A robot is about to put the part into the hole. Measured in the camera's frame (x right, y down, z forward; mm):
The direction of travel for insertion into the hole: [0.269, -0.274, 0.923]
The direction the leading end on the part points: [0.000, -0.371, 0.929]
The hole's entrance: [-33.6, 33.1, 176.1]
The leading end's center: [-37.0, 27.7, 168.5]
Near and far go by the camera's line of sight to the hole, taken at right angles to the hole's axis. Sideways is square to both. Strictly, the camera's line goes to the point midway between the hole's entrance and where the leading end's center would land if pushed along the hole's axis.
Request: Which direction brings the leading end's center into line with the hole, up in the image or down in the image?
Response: Down
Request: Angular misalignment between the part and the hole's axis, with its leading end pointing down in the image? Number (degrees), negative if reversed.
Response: -15
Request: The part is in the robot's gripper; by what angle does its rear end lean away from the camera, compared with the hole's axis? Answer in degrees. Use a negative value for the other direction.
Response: -7
